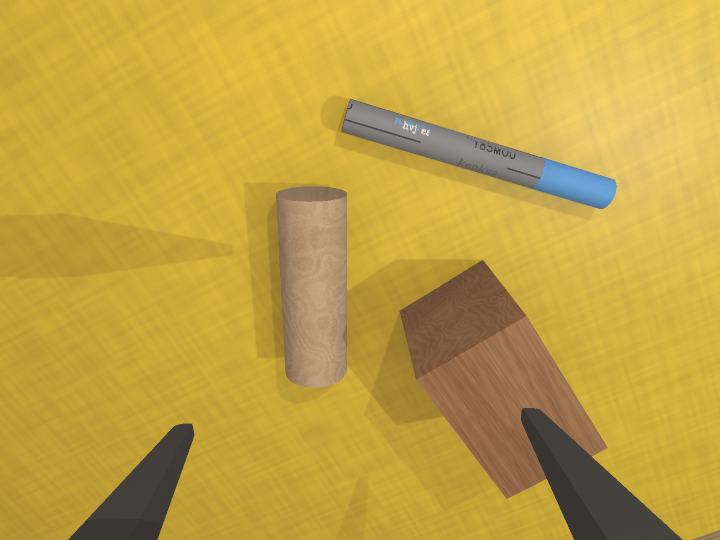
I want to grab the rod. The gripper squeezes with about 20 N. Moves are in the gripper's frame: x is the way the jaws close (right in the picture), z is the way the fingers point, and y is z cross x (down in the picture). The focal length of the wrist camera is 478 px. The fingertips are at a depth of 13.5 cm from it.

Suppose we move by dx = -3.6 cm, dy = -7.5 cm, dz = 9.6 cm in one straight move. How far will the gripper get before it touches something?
All the way

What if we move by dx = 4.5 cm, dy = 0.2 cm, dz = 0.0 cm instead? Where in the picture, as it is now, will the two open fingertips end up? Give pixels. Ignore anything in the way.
[352, 426] and [675, 411]

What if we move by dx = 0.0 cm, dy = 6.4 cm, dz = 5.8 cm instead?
[254, 457] and [463, 447]

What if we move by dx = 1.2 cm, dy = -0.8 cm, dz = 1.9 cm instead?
[244, 365] and [539, 353]

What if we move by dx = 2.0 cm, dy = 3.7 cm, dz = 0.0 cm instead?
[275, 521] and [572, 506]

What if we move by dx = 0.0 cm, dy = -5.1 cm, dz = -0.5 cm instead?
[152, 267] and [547, 251]

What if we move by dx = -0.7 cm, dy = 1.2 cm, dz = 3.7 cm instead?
[210, 388] and [465, 376]
